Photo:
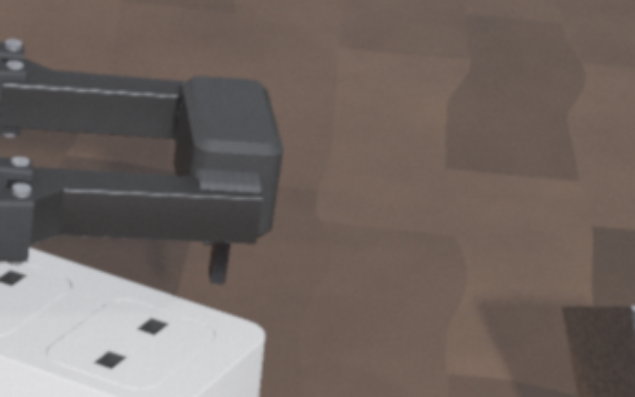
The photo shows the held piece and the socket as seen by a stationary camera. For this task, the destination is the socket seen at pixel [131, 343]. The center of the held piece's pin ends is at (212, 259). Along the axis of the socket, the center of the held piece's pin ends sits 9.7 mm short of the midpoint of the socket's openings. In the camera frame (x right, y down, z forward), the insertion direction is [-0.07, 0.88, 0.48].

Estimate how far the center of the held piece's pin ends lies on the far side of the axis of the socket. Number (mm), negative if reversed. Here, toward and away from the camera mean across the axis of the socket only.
32.1
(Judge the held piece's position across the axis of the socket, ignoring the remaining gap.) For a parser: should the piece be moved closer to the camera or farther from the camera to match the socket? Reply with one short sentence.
It should be moved closer to the camera.
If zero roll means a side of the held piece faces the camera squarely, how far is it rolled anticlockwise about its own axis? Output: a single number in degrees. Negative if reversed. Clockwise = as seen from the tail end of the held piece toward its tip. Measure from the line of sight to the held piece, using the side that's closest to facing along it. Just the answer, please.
9
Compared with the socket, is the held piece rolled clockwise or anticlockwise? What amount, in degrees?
34° anticlockwise
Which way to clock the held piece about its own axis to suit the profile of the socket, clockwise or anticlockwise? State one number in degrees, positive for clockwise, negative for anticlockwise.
34
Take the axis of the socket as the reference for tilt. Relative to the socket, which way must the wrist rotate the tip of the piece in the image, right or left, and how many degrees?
Right, 2 degrees
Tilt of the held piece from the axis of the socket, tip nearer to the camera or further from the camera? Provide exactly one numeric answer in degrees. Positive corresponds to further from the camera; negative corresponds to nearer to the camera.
0
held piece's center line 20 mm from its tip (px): (221, 194)
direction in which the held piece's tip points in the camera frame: [-0.11, 0.87, 0.48]
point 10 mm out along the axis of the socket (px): (134, 309)
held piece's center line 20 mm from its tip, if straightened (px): (218, 193)
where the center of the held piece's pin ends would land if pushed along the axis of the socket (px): (209, 291)
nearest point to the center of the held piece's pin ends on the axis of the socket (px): (134, 310)
